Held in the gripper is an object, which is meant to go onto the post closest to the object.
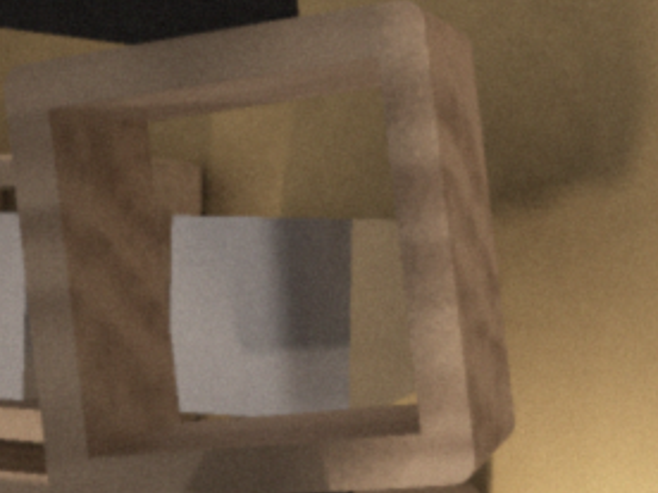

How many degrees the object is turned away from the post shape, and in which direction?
8° counterclockwise
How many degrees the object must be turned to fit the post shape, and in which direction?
8° clockwise
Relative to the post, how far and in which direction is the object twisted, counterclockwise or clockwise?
It's twisted 8° counterclockwise.
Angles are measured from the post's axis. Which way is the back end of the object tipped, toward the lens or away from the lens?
Toward the lens
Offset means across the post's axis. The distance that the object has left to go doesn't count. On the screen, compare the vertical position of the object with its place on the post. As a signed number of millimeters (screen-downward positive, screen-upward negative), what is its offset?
-6.2 mm
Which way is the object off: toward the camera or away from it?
Toward the camera, 14.7 mm.
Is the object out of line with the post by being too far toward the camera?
Yes
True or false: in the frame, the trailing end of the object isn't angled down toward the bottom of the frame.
False
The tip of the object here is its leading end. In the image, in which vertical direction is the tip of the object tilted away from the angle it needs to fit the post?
Up
